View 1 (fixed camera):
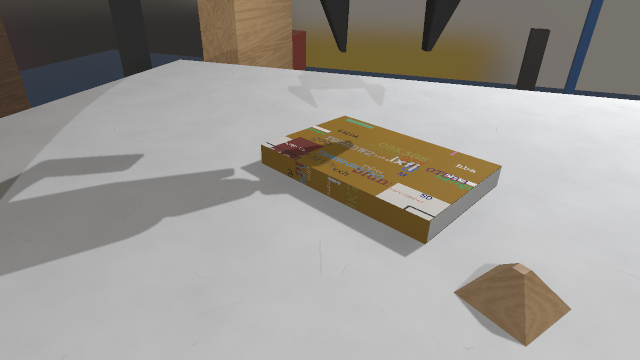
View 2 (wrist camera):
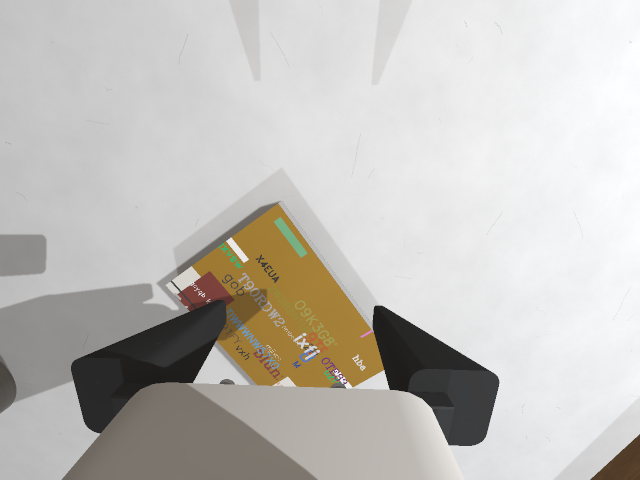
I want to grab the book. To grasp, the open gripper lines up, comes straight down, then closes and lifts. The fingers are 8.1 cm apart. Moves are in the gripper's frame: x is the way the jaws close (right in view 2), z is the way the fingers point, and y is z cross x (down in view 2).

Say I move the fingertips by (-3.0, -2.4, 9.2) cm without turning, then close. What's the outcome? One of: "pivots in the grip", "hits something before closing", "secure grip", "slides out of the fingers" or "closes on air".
slides out of the fingers

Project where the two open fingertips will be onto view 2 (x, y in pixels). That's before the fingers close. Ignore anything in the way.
(227, 230) and (320, 233)

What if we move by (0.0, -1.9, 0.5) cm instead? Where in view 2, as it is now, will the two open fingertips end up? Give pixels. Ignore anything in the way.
(228, 274) and (374, 279)

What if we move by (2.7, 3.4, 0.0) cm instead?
(275, 364) and (414, 369)

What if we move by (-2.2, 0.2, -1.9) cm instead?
(166, 333) and (334, 338)

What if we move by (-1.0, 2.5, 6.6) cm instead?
(245, 295) and (343, 299)

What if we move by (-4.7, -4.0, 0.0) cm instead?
(129, 238) and (287, 243)

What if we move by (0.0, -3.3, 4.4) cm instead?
(246, 234) and (364, 238)

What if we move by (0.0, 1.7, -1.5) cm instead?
(217, 356) and (375, 361)

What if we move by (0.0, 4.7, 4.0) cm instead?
(249, 340) and (357, 343)
